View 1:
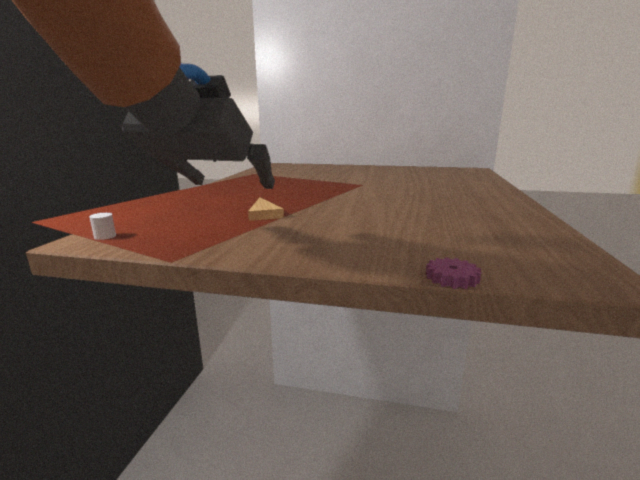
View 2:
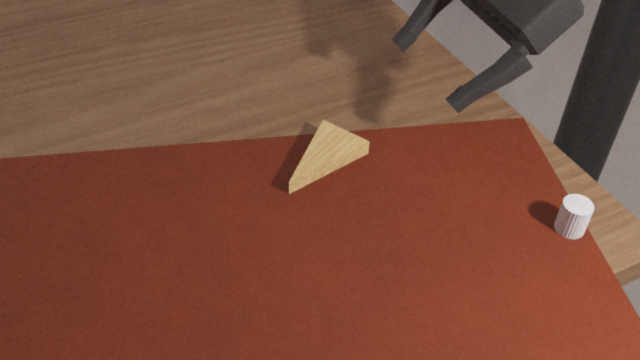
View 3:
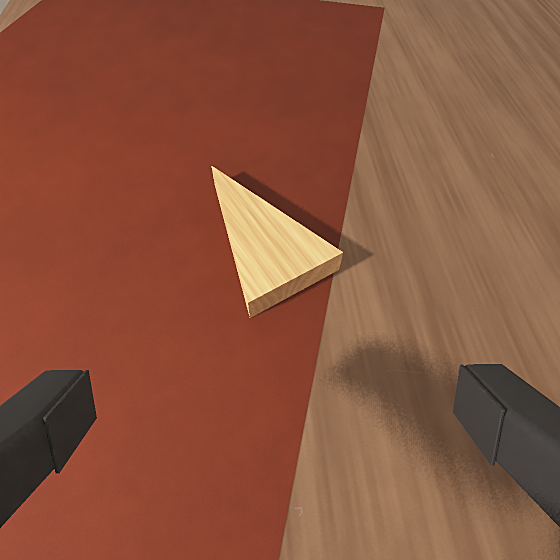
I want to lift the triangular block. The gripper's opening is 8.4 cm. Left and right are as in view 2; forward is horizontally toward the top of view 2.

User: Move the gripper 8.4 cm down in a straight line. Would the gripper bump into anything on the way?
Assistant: Yes
